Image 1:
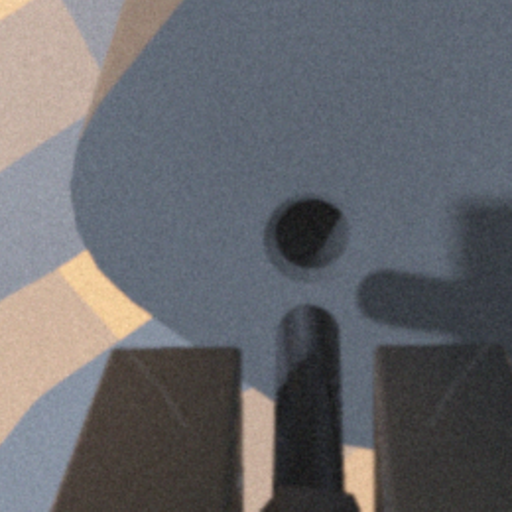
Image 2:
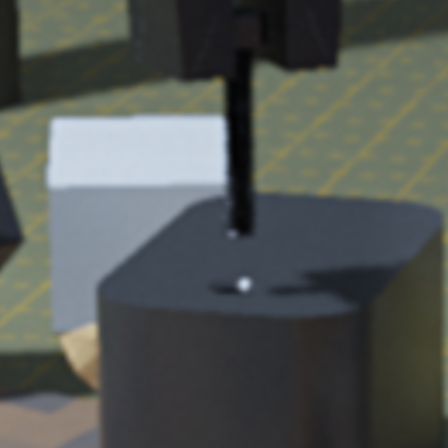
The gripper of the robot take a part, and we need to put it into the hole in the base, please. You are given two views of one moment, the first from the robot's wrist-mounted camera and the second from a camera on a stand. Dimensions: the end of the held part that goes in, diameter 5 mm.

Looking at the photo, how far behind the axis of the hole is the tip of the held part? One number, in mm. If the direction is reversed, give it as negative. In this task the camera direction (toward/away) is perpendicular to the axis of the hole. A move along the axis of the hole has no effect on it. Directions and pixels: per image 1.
+3.8
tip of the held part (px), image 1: (307, 332)
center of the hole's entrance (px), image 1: (312, 238)
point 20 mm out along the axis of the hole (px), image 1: (313, 352)
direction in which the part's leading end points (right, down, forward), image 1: [-0.03, -0.24, 0.97]
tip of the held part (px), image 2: (239, 234)
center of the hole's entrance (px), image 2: (233, 287)
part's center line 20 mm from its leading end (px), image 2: (238, 103)
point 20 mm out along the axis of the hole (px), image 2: (231, 157)
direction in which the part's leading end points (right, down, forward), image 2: [0.00, 0.97, 0.26]
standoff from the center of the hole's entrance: 9.1 mm
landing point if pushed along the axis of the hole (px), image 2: (240, 293)
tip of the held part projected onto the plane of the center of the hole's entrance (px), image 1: (307, 281)
